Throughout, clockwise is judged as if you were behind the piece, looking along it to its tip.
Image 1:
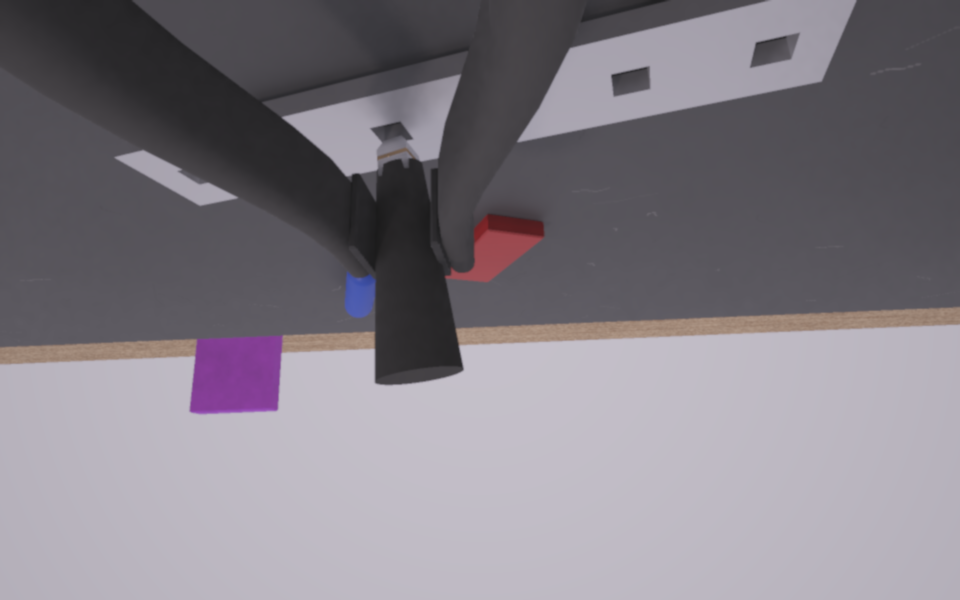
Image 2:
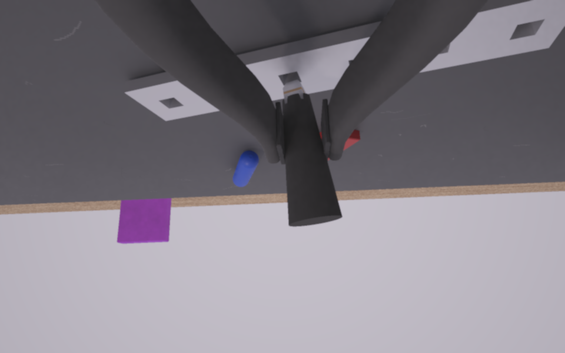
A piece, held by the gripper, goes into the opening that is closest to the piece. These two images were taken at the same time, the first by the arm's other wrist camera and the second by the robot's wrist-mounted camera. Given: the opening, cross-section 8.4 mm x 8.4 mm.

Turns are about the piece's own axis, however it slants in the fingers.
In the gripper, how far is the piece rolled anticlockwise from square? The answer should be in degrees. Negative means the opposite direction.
14
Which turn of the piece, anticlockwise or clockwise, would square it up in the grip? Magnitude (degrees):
Clockwise, 14 deg
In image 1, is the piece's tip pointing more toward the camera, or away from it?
Away
